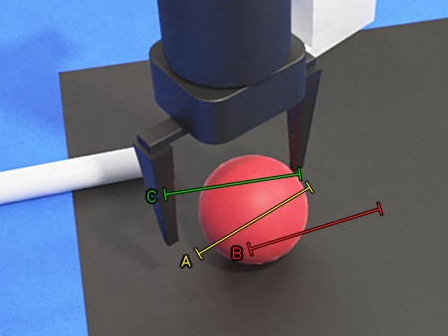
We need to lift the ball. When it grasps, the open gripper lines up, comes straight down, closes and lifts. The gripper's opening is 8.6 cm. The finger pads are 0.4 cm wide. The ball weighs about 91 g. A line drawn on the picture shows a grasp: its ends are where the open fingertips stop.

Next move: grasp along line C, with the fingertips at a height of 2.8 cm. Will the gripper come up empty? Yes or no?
Yes
